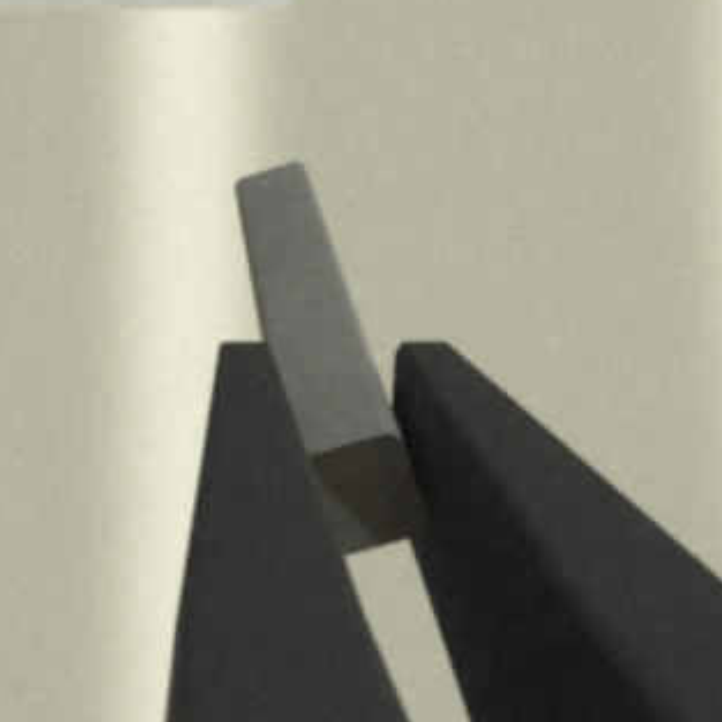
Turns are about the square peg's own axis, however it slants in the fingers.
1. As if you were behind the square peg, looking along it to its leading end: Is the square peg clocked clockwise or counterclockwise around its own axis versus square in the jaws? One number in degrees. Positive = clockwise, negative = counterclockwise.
-20

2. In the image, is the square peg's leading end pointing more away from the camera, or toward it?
away

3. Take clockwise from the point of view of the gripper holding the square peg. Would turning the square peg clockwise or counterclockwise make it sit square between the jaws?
clockwise

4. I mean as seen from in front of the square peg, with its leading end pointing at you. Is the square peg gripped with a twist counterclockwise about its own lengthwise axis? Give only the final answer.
no

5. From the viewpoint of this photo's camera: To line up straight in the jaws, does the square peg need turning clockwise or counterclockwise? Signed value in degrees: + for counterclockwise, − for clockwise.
-20
